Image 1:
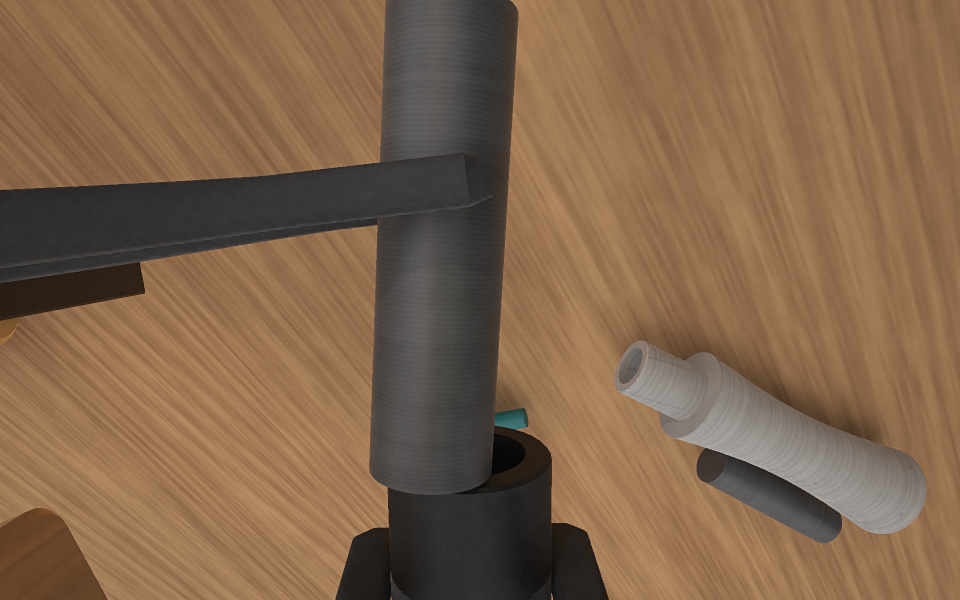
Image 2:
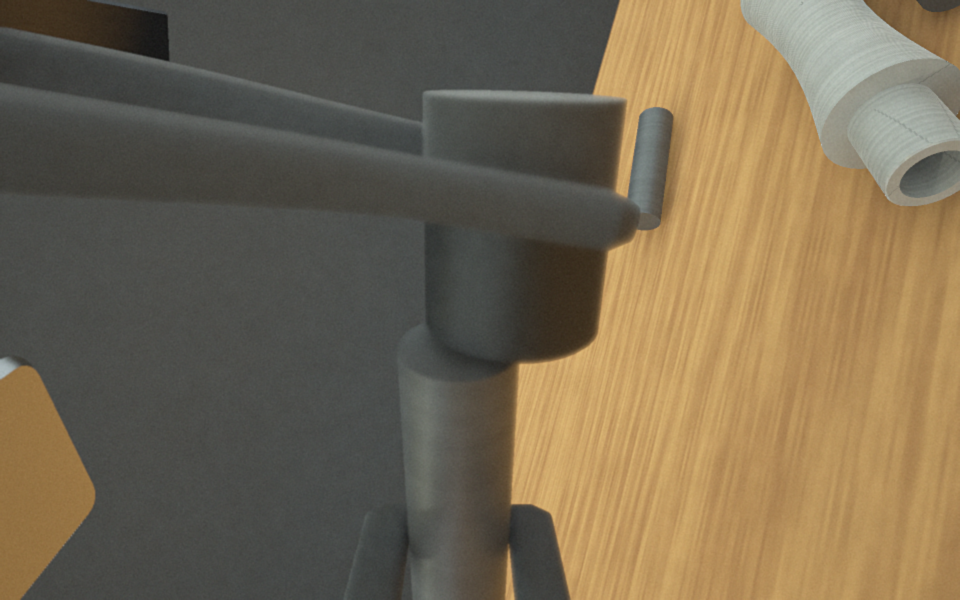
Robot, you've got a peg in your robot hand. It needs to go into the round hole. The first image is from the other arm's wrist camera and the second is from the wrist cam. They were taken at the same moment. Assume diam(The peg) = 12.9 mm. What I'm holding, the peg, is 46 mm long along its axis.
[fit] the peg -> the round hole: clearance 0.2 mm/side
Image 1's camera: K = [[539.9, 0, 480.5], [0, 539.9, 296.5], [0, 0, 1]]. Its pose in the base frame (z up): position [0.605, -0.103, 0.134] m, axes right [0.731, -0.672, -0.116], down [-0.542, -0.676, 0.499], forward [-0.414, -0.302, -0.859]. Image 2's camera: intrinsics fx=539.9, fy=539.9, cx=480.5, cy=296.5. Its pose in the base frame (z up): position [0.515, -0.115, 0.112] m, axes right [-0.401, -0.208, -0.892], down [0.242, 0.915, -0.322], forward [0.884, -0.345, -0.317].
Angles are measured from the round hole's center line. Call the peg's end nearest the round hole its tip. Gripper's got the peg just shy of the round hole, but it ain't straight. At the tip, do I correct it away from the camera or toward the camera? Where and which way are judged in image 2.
Away
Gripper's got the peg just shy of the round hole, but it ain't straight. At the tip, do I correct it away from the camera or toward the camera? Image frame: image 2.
Away
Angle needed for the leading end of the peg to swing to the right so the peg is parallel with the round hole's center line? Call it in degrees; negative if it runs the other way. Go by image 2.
1
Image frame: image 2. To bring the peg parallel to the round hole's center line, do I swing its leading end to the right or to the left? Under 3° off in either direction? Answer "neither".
neither
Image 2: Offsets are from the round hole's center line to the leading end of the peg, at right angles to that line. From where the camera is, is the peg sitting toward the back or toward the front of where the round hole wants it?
front
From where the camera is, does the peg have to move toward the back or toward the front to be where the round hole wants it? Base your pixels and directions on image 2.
back
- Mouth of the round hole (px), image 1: (469, 451)
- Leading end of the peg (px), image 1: (431, 466)
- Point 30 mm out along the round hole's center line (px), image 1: (465, 192)
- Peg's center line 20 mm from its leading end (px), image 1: (439, 278)
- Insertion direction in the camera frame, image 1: [0.01, 0.99, 0.12]
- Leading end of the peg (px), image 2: (459, 346)
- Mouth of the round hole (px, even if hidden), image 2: (511, 322)
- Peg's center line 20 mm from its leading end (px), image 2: (459, 485)
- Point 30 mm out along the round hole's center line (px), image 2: (499, 524)
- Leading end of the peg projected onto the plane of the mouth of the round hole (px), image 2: (459, 338)
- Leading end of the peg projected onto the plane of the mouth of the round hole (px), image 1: (431, 474)
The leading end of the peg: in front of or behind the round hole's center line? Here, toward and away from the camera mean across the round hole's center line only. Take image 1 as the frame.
In front
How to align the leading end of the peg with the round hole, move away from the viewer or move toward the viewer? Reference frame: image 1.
Away
